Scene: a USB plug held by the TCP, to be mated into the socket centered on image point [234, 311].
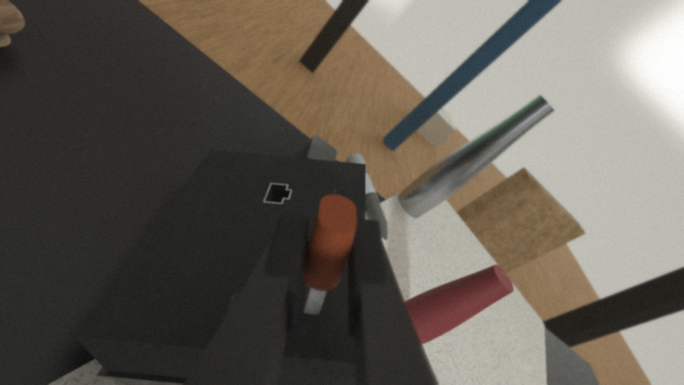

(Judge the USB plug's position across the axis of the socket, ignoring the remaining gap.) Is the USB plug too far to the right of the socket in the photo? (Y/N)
Y
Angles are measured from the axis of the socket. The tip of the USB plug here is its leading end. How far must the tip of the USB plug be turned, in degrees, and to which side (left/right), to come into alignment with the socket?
10 degrees, right
